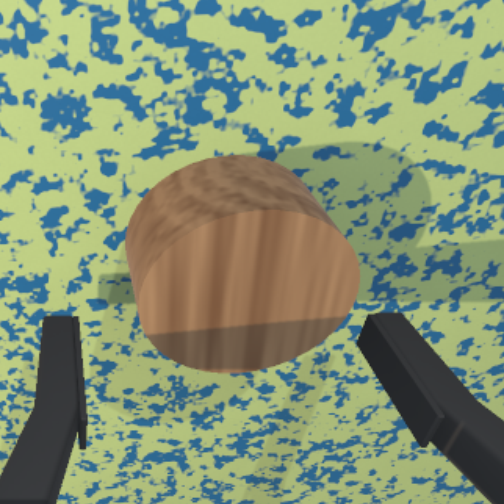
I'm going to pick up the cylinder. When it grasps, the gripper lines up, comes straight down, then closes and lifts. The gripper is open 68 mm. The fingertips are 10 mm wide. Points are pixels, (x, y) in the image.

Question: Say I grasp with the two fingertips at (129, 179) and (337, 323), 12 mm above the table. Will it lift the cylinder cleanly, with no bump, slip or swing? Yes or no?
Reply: Yes
